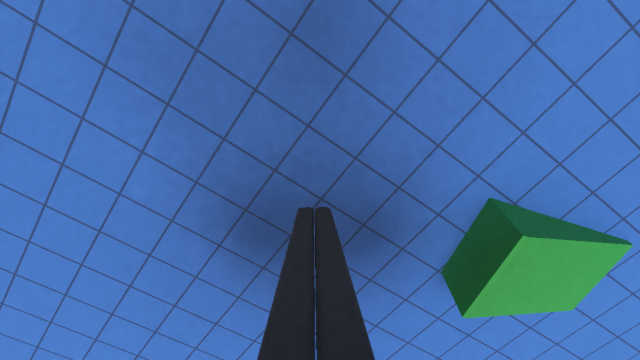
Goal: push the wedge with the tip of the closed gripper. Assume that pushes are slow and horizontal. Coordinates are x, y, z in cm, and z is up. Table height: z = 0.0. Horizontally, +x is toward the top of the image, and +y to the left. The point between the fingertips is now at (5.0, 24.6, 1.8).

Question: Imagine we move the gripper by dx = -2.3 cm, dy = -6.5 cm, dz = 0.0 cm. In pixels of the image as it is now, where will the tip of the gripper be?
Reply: (496, 272)

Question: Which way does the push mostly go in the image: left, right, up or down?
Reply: right

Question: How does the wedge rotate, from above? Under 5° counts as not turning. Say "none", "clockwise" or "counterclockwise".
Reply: none

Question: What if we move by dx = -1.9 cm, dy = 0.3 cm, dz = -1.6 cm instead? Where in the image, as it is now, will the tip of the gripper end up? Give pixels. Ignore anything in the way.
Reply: (307, 238)

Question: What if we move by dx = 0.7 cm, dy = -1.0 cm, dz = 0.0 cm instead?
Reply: (345, 202)

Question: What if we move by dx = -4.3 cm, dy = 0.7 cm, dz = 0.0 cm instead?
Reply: (297, 315)
